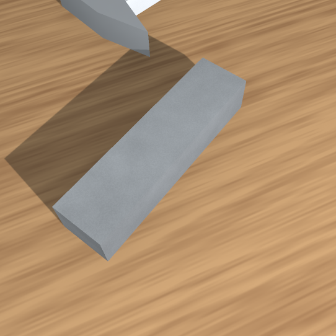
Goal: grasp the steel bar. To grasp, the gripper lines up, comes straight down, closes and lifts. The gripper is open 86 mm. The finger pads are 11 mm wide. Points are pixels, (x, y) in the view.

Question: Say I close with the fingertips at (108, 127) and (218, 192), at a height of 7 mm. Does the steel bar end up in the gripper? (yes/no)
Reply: yes
